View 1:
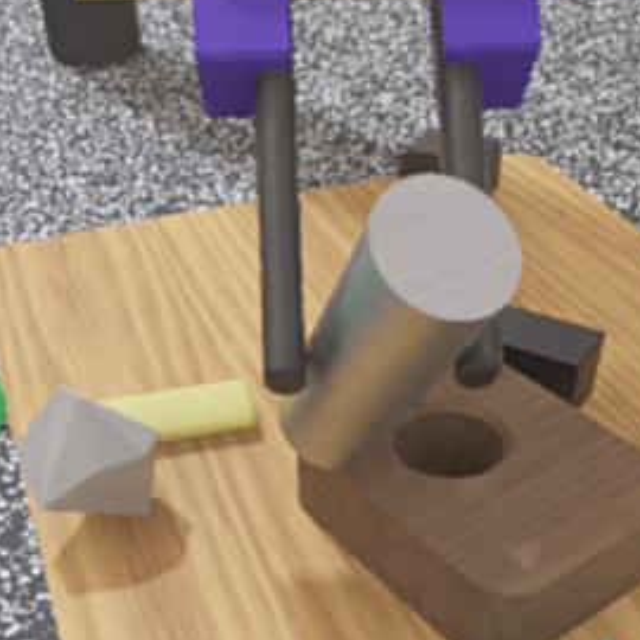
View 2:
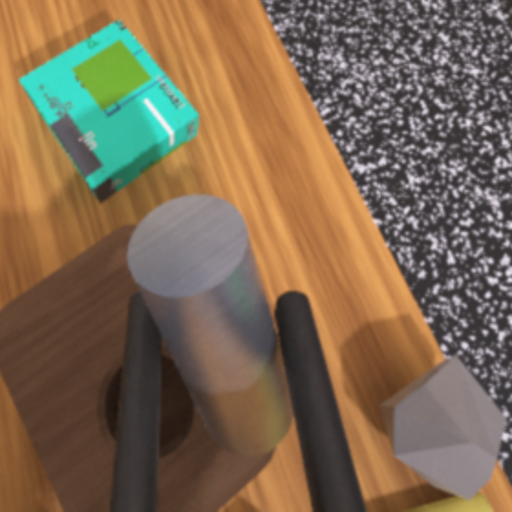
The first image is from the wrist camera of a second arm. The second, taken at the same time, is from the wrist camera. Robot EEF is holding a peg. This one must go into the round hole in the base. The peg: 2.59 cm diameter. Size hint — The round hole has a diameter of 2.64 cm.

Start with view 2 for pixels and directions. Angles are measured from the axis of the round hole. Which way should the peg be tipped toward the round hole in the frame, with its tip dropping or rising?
rising
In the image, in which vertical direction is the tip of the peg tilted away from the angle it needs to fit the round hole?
Down
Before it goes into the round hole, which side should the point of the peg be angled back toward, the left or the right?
It should be angled back toward the left.
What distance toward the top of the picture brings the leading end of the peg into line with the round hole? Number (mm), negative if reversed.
-1.6
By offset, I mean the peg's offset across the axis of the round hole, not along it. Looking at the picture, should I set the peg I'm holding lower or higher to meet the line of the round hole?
lower
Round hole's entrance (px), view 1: [448, 437]
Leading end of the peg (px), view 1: [332, 416]
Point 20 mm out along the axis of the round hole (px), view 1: [455, 363]
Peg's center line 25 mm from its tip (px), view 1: [365, 366]
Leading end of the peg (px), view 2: [247, 401]
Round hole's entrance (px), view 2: [149, 405]
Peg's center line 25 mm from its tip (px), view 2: [228, 351]
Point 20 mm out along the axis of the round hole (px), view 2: [146, 413]
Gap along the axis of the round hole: 8.3 mm
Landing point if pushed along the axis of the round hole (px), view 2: [243, 398]
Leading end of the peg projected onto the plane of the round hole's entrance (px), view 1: [333, 445]
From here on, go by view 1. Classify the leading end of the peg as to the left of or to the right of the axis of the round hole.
Left
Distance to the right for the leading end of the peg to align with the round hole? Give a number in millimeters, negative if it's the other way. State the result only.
26.9
